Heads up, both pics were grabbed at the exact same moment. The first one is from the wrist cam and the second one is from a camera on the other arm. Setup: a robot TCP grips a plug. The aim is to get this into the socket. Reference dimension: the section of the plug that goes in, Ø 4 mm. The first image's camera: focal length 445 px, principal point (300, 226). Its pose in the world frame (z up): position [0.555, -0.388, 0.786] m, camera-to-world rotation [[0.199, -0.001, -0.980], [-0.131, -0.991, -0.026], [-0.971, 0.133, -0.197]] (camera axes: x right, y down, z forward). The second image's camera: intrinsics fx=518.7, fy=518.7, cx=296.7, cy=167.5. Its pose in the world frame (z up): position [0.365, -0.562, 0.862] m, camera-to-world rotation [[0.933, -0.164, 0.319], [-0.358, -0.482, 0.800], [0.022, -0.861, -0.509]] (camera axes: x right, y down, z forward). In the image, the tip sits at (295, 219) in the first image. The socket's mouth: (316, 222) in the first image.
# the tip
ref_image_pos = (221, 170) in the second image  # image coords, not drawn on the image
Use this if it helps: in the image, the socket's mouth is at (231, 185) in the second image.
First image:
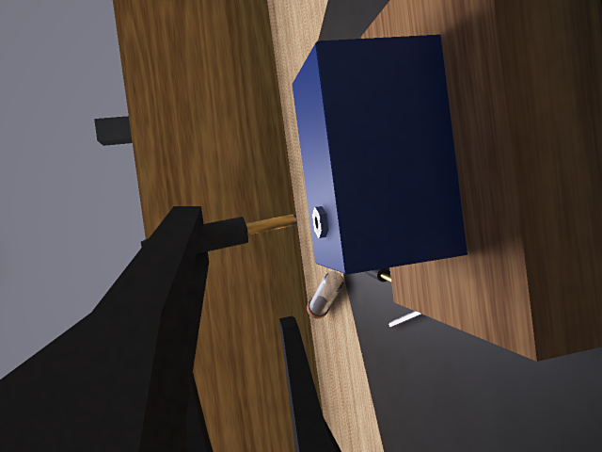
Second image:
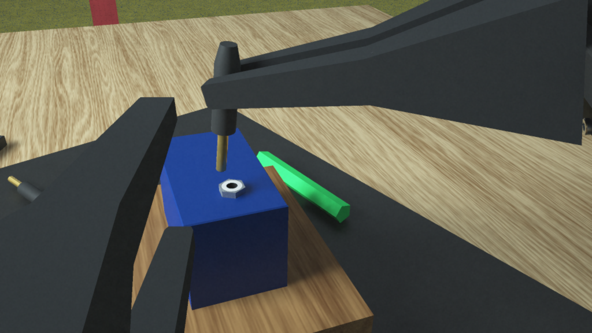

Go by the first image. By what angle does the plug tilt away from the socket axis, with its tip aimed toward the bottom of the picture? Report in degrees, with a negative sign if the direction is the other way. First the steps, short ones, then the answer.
Tip at (295, 219)
30 mm back along its center line: (209, 237)
If it were straight, that would be at (208, 231)
The difference has a component of 6.1 px toward the bottom of the picture
At about 3.01 px/mm, that's 6.1 / 3.01 = 2.0 mm
Its back end leans asin(2.0 / 30) = 4° that way, so its tip points toward the top of the picture
=> -4
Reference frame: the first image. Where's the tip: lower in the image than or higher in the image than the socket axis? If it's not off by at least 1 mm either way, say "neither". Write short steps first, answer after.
Tip at (295, 219), socket at (316, 222)
Gap along the axis ≈ 6.7 mm
Pushed straight in, it lands at (313, 216)
Its miss has a component of 6.1 px toward the top of the picture
Scale that way ≈ 2.87 px/mm
Offset = 6.1 / 2.87 = 2.1 mm
=> Higher
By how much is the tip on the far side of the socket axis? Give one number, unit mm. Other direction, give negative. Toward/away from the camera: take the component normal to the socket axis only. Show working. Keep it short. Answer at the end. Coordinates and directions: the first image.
The first image: tip at (295, 219), socket at (316, 222)
The second image: tip at (221, 170), socket at (231, 185)
Let g be the gap along the axis, d the offset away from the first image's camera, and s the offset downward in the first image
s ≈ -2.1 mm
In the first image it looks 7.3 mm out along the axis: 0.97 g + 0.23 d = 7.3
In the second image it looks -3.9 mm across the axis (right is positive): -0.97 d + 0.25 s = -3.9
Solving: g = 6.7 mm, d = 3.5 mm
=> 3.5
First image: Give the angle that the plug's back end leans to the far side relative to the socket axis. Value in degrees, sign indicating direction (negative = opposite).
-5
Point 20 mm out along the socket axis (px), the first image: (259, 230)
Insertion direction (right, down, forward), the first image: [0.97, -0.13, 0.20]
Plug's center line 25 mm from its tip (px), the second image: (224, 113)
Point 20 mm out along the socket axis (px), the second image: (229, 141)
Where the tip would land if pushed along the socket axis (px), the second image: (221, 184)
